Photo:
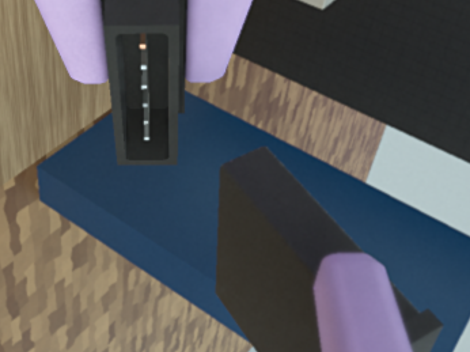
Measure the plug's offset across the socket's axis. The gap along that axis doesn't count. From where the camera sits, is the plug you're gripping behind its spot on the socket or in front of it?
Behind

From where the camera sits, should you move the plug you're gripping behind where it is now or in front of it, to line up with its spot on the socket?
In front

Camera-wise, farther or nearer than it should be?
Farther

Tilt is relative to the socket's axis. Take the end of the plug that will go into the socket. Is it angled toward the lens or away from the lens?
Away from the lens

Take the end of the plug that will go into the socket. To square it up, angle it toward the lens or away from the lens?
Toward the lens

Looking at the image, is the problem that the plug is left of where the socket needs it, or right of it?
It's right of it.

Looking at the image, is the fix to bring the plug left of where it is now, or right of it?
The fix is to bring it left.

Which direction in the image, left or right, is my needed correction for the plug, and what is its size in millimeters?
Left, 12.6 mm

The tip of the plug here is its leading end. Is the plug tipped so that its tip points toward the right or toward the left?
Its tip points toward the left.
